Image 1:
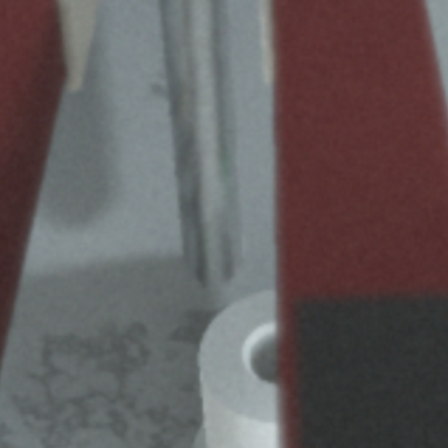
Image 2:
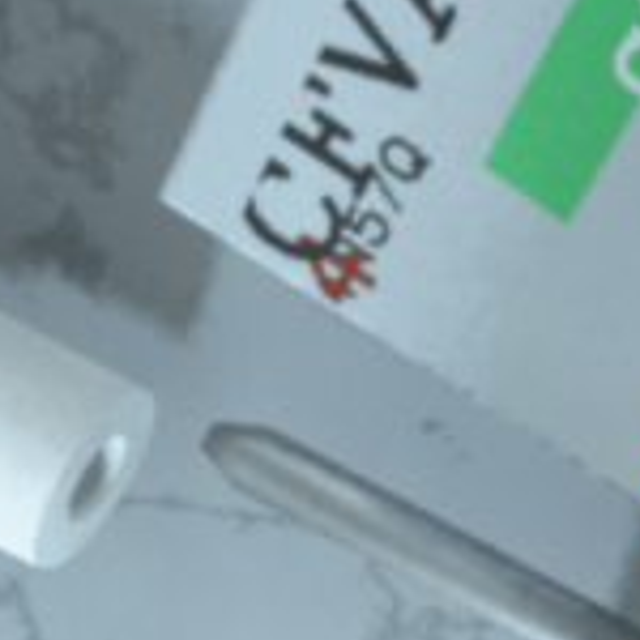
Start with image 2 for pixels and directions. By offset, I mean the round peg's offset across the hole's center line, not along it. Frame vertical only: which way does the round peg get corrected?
Toward the bottom
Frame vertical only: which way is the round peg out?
Toward the top
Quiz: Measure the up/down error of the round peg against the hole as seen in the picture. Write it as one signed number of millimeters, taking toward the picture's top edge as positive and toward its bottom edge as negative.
+9 mm
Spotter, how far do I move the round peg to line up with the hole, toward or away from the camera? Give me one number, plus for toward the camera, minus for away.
+1 mm
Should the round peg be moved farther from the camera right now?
No
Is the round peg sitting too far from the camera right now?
Yes
